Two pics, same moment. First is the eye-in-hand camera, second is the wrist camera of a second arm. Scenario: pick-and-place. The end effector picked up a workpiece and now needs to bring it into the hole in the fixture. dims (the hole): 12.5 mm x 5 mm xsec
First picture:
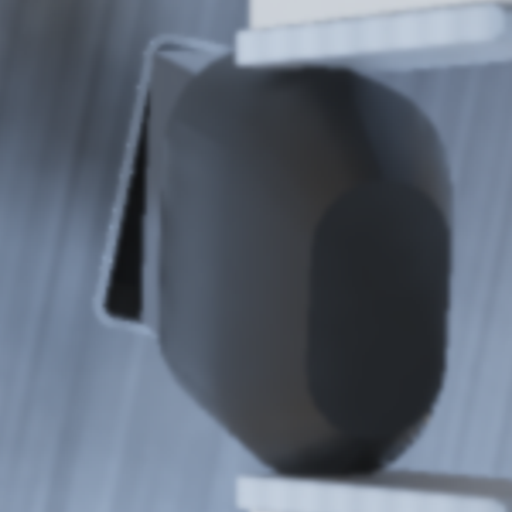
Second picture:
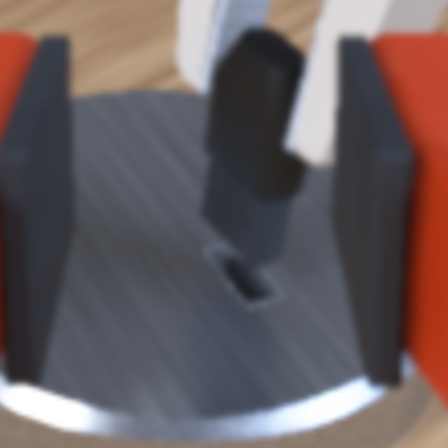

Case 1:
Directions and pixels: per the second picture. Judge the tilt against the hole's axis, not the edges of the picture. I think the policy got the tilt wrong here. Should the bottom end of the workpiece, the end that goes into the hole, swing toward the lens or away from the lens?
toward
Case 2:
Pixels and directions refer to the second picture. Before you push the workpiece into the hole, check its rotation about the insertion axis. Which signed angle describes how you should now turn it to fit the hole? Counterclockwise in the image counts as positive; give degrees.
-11°
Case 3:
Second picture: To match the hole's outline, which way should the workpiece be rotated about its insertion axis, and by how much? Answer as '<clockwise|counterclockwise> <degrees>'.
clockwise 11
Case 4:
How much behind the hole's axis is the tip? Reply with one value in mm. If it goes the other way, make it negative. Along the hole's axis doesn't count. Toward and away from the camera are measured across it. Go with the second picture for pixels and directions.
0
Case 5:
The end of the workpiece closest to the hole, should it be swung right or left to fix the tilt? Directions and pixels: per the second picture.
It should be swung right.
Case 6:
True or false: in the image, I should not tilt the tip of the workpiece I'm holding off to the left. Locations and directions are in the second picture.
True
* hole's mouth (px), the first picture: (182,189)
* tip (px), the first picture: (196,190)
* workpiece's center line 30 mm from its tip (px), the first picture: (378,309)
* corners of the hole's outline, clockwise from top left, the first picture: (157,40), (264,63), (208,337), (100,315)
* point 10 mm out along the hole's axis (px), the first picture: (237,197)
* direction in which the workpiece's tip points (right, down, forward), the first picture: [-0.27, -0.15, 0.95]
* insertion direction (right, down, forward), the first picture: [-0.29, -0.05, 0.96]
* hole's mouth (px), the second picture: (242,273)
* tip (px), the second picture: (240,237)
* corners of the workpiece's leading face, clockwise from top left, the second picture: (198,216), (225,205), (282,259), (255,271)
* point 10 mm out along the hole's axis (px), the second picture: (248,211)
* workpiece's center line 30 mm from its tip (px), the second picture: (273,48)
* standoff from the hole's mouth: 6 mm
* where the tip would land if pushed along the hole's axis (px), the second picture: (236,274)
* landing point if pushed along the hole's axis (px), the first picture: (165,185)
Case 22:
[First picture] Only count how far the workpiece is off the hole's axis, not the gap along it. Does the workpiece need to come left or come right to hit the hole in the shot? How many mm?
Right, 1 mm
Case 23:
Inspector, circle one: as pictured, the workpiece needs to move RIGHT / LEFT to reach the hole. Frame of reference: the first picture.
Right
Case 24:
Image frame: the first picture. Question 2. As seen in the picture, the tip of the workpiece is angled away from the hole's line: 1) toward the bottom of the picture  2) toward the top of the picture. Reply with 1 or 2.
2
